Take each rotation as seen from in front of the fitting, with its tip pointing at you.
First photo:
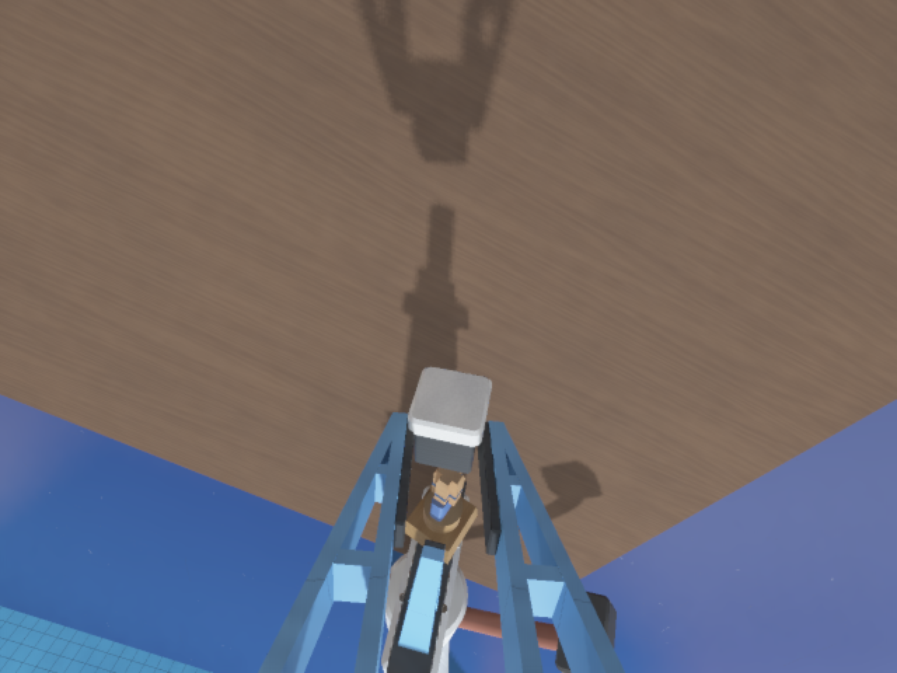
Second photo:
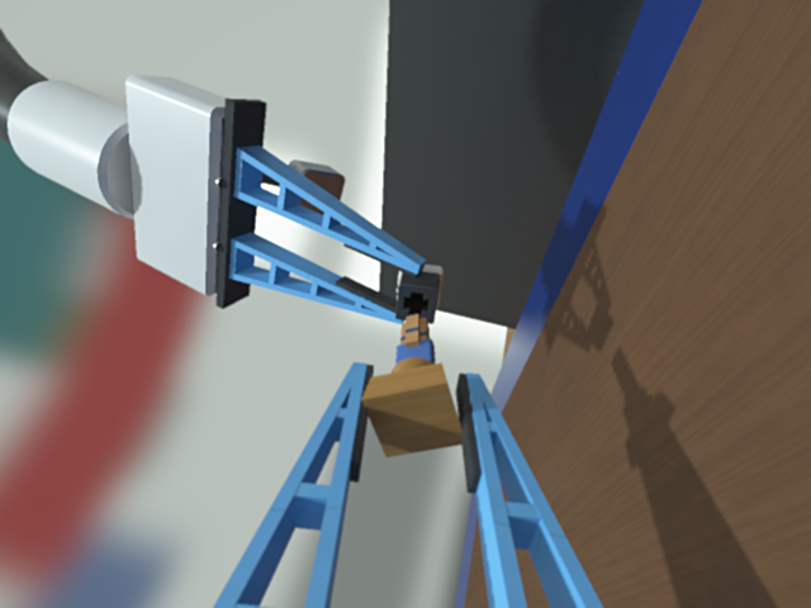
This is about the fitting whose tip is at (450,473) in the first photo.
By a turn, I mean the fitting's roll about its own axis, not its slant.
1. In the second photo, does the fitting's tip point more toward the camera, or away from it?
Away
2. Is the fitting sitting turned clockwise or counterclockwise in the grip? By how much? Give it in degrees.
Clockwise, 21°
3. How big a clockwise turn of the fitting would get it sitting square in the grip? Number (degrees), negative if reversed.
-21
